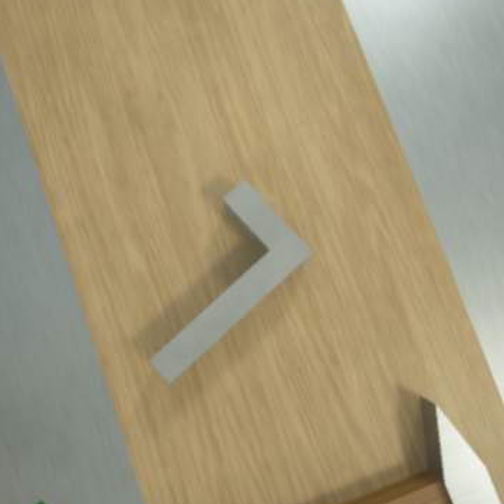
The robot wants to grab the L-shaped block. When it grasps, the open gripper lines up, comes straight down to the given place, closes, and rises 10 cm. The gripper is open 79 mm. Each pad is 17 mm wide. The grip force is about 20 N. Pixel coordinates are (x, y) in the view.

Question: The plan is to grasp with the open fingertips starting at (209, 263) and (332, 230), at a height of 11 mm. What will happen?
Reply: It's held firmly, and lifts cleanly.
